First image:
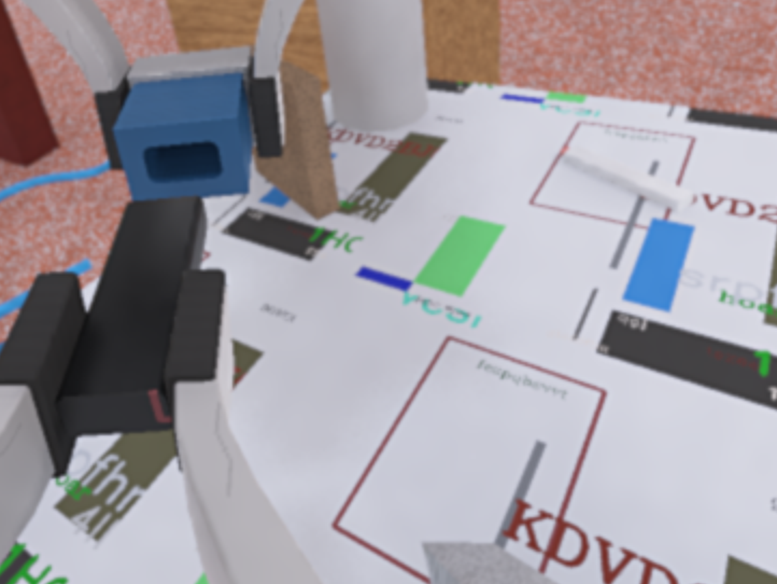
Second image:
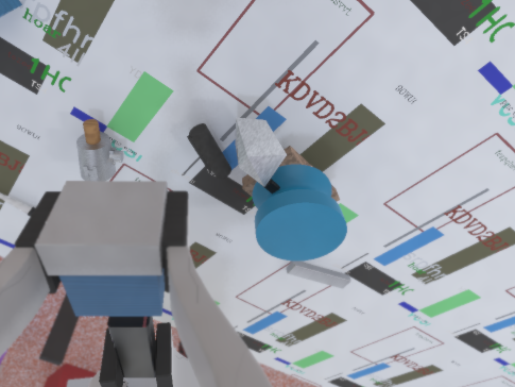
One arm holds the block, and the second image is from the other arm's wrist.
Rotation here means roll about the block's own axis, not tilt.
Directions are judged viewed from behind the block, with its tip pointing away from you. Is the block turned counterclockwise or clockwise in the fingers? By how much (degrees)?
counterclockwise, 5°
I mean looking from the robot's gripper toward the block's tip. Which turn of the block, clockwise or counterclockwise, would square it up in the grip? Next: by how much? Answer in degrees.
clockwise, 5°
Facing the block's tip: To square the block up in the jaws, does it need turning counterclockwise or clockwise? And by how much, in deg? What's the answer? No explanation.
counterclockwise, 5°
